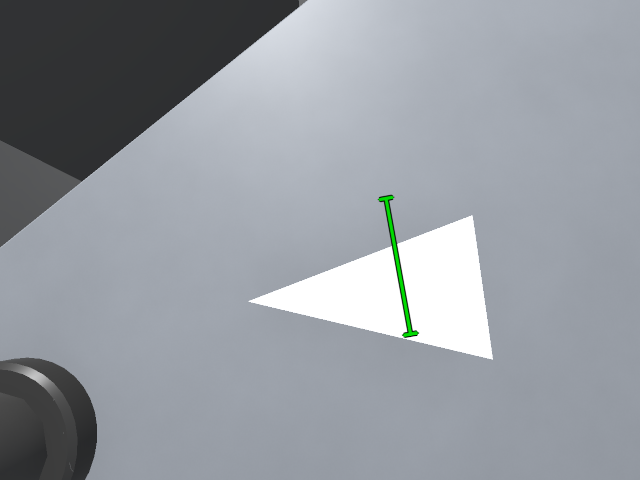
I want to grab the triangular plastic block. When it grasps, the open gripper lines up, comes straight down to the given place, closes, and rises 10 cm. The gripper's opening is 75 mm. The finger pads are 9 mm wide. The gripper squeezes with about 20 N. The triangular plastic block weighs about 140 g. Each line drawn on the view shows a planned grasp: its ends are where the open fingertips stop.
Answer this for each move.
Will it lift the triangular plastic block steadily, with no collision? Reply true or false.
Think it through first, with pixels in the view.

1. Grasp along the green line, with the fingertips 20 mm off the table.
Open fingertips: (386, 198) and (410, 334)
Way in: a finger hits the triangular plastic block at (419, 342).
Answer: false
